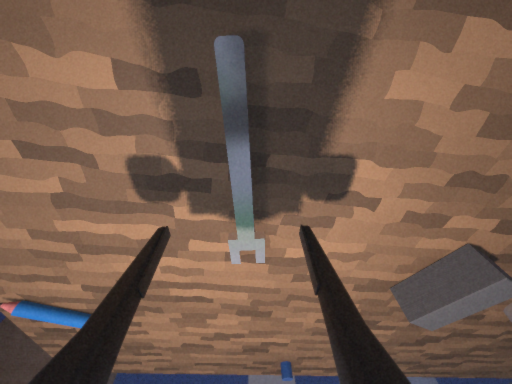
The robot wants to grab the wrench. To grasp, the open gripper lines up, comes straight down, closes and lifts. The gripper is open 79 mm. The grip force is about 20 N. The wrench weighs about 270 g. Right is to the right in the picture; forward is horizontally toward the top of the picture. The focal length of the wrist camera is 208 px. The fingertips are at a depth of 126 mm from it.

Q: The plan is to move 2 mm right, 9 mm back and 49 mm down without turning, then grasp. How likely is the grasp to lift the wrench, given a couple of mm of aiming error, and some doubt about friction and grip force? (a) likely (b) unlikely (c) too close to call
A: c

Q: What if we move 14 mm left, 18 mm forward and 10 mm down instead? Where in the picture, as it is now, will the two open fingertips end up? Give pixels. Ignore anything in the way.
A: (143, 196) and (276, 195)

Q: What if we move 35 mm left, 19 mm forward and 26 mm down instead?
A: (120, 182) and (242, 181)

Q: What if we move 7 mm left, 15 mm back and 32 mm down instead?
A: (177, 214) and (279, 213)

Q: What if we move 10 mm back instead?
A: (173, 241) and (297, 240)

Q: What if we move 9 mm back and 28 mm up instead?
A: (157, 283) and (308, 280)

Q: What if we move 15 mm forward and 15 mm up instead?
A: (152, 230) and (308, 228)

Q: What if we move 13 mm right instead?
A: (191, 230) and (321, 228)

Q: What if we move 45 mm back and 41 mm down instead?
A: (196, 233) and (284, 232)
